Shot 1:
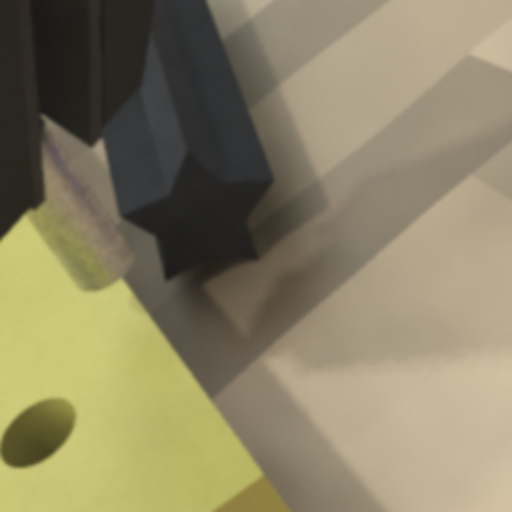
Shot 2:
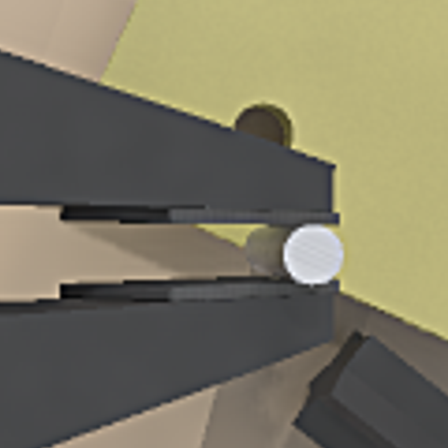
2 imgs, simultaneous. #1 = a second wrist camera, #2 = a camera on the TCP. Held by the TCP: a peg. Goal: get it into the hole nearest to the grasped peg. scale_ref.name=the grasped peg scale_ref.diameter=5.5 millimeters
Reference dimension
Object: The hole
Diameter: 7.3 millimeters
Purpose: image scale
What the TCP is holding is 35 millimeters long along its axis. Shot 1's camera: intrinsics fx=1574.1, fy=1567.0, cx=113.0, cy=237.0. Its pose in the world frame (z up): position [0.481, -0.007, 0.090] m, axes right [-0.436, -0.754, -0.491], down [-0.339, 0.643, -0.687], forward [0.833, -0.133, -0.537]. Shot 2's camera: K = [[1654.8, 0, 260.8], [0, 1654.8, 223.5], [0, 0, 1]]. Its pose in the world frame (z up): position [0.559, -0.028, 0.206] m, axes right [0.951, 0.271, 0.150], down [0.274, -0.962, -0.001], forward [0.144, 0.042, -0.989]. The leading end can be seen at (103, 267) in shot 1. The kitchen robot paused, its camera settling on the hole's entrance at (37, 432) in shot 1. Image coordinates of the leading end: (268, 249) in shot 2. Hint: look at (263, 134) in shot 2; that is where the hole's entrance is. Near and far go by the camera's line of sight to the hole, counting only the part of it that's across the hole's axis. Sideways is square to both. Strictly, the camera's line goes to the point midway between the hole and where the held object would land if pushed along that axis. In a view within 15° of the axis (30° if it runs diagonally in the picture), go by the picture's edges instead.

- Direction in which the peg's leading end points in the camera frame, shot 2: [-0.11, 0.00, 0.99]
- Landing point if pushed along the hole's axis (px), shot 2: (260, 248)

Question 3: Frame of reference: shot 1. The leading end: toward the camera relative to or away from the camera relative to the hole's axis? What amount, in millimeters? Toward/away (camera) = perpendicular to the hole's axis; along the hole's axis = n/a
Away, 4 mm

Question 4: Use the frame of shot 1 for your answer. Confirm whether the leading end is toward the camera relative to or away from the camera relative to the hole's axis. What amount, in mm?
Away, 4 mm

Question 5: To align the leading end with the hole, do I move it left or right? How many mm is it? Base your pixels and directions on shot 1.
Left, 13 mm

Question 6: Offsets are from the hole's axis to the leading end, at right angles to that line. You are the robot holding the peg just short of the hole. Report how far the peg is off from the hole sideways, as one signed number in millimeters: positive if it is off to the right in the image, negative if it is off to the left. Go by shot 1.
+13 mm
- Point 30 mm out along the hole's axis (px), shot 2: (308, 117)
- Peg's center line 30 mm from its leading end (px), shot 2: (305, 253)

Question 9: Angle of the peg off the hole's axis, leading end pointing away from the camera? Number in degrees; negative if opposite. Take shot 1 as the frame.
2
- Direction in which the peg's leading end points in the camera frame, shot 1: [0.47, 0.68, 0.56]
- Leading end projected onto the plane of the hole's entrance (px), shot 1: (138, 313)
